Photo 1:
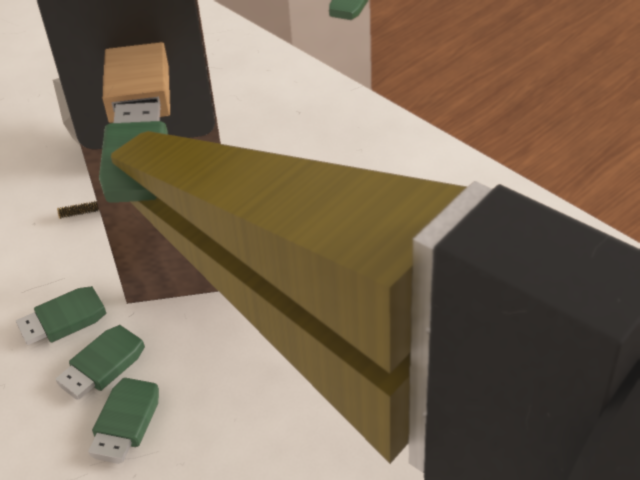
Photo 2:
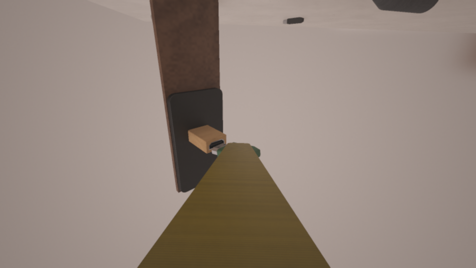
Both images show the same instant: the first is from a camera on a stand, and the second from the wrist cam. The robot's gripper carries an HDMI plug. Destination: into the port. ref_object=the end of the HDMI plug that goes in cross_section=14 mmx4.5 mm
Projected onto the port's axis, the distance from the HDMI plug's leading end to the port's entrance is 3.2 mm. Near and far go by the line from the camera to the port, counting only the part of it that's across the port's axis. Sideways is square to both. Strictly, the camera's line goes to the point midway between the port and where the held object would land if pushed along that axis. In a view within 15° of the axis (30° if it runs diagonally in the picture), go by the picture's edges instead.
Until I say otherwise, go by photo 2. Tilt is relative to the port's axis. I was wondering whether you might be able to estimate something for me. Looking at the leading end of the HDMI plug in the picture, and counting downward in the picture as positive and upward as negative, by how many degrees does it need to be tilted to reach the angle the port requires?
-12.2°
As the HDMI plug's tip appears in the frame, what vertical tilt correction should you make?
Tip tilted up
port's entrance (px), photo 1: (136, 106)
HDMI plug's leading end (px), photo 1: (138, 107)
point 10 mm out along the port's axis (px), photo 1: (136, 125)
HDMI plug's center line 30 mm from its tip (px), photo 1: (131, 180)
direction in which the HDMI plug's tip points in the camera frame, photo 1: [-0.03, -0.83, 0.56]
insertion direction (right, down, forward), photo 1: [-0.13, -0.69, 0.71]
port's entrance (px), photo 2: (216, 143)
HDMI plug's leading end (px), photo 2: (218, 147)
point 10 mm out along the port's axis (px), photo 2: (224, 148)
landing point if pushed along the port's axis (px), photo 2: (215, 146)
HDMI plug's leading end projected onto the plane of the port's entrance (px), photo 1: (138, 101)
